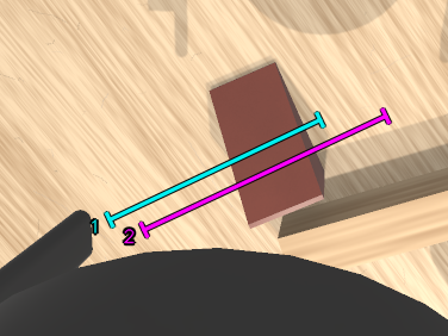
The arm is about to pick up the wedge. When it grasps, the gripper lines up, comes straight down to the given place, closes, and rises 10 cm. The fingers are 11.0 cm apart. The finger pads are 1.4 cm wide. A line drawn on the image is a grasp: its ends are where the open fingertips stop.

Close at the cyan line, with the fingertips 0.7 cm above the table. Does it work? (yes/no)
yes
